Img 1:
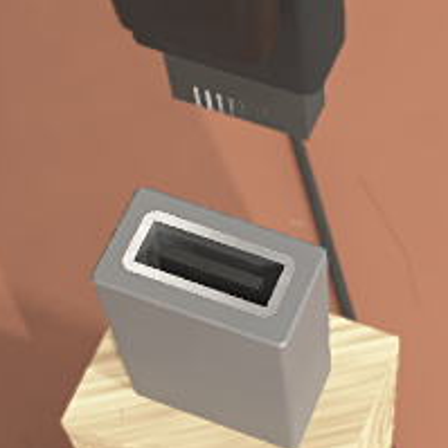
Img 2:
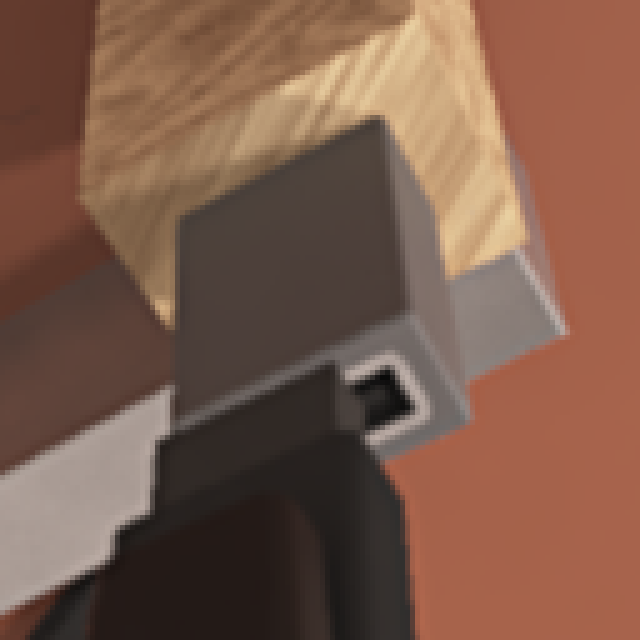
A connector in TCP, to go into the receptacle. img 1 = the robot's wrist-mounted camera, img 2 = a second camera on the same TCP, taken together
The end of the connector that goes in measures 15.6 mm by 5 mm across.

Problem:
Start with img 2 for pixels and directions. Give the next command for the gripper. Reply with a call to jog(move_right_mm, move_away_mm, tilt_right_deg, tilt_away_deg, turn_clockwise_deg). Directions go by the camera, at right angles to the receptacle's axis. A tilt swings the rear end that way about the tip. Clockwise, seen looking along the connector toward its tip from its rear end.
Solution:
jog(5.1, 11.8, 1, 0, 0)
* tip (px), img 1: [249, 102]
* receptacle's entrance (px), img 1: [209, 263]
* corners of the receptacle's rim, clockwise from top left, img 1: [154, 219], [285, 265], [266, 308], [132, 261]
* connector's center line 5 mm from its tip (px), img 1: [245, 75]
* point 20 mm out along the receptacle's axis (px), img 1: [191, 175]
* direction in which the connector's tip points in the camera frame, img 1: [0.00, 0.50, 0.86]
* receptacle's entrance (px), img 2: [321, 426]
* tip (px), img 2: [258, 422]
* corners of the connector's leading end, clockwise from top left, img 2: [155, 439], [333, 357], [363, 405], [188, 484]
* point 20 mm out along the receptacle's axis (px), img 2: [332, 574]
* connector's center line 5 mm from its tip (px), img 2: [258, 462]
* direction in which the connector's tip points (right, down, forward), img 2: [0.00, -0.71, 0.70]
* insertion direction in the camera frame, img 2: [-0.02, -0.71, 0.71]
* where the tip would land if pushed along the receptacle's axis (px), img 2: [255, 313]
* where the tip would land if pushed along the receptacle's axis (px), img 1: [257, 172]
